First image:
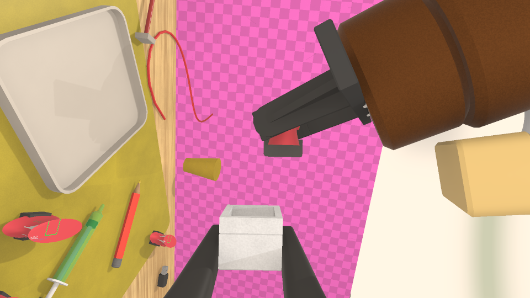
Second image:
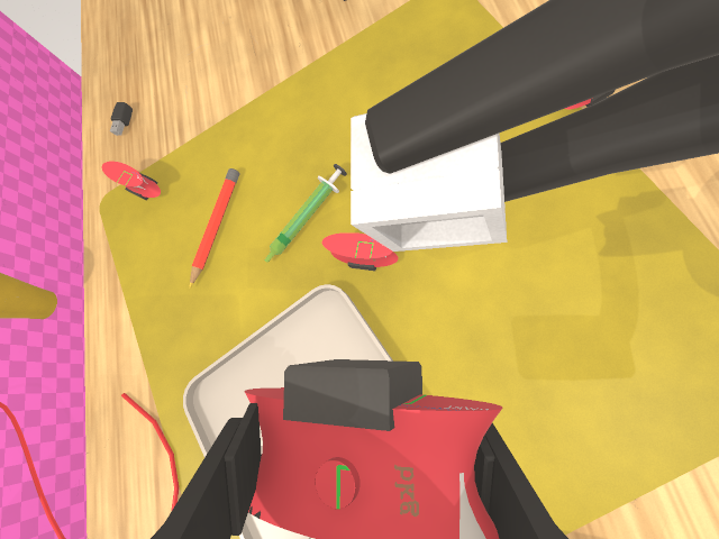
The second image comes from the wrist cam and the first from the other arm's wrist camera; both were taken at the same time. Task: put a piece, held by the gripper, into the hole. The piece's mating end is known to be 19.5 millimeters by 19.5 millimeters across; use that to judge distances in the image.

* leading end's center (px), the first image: (281, 156)
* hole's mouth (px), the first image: (252, 210)
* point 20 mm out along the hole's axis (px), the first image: (253, 171)
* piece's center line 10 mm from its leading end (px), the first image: (282, 138)
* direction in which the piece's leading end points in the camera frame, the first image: [-0.03, 1.00, 0.00]
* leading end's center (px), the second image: (357, 363)
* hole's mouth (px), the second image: (435, 234)
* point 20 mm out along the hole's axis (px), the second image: (438, 324)
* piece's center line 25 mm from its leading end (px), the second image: (357, 507)
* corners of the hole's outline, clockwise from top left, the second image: (371, 226), (483, 214), (491, 240), (401, 248)
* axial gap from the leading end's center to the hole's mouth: 27.4 mm
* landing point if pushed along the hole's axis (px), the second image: (357, 223)
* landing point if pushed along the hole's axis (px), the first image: (280, 206)
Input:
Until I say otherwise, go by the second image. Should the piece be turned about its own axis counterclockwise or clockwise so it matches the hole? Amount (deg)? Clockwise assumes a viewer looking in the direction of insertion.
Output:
clockwise, 2 degrees
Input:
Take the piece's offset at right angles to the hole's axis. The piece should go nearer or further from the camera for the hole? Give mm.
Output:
Further, 10.7 mm.
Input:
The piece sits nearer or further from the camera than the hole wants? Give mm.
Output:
Nearer, 10.7 mm.
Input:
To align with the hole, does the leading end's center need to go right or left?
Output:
right
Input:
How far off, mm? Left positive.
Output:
16.3 mm
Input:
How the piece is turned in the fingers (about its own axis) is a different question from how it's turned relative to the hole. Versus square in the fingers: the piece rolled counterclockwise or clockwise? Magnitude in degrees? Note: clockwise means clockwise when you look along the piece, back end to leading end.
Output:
counterclockwise, 24 degrees
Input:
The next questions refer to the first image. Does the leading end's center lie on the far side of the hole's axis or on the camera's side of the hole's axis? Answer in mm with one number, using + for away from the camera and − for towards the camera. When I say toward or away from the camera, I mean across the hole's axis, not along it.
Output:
12.9
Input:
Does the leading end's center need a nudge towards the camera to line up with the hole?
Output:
yes
